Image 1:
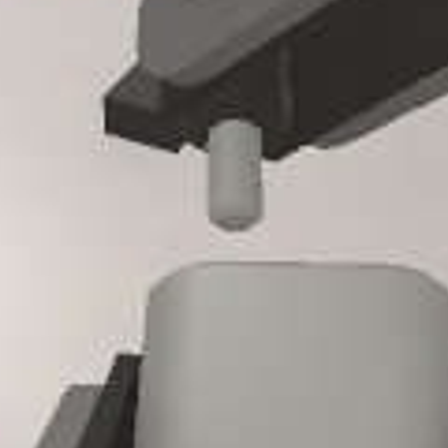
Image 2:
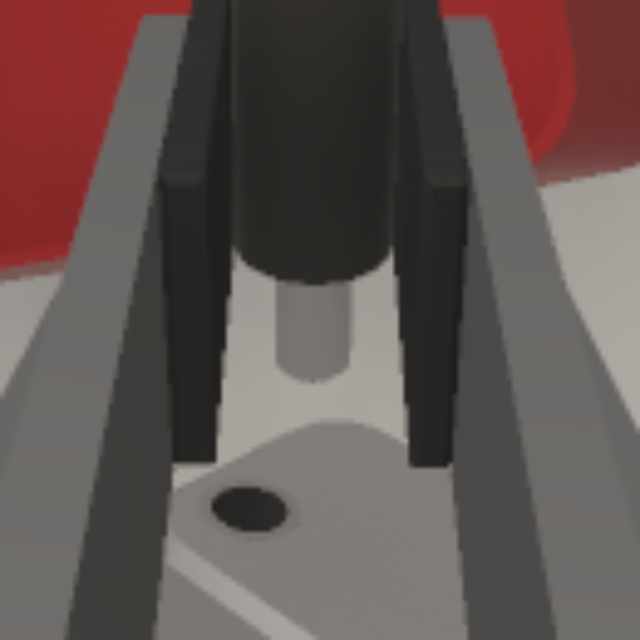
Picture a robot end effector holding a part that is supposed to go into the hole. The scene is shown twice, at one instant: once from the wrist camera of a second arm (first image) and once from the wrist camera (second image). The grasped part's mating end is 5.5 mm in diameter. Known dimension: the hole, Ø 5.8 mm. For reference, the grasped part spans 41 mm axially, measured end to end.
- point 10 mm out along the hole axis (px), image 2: (264, 402)
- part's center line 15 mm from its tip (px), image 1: (235, 97)
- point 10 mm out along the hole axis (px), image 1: (225, 212)
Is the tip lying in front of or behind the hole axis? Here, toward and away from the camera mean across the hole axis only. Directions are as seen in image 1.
behind
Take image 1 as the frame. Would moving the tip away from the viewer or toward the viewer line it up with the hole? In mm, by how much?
toward, 4 mm
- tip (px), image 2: (312, 367)
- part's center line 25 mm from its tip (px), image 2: (315, 60)
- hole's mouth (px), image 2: (249, 509)
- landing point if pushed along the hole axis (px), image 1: (229, 326)
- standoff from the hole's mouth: 12 mm
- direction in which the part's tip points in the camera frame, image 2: [-0.02, 0.92, 0.39]
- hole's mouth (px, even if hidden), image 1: (219, 302)
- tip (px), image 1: (234, 223)
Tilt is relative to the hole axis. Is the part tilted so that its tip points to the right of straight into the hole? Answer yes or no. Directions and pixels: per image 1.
yes
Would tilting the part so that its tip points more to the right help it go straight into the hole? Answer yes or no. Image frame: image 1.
no
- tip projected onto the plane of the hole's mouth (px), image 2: (294, 492)
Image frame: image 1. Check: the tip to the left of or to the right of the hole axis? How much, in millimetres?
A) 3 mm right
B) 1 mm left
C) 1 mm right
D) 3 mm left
C
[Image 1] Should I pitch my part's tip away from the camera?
No.
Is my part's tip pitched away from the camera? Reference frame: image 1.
Yes.
